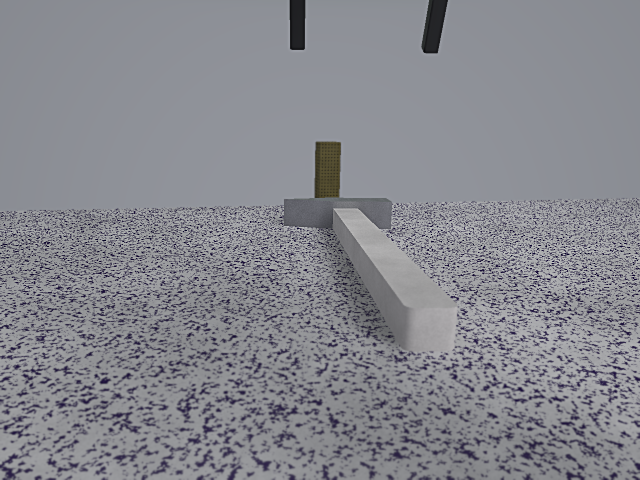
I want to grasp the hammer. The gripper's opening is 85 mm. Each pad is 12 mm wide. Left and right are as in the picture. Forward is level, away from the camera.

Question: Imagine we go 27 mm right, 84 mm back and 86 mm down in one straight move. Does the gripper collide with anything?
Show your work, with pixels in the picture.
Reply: Path of the gripper's tip: (363, 48) to (415, 179)
Height above the table: 142 mm to 56 mm
Nothing is in the way.
Answer: No
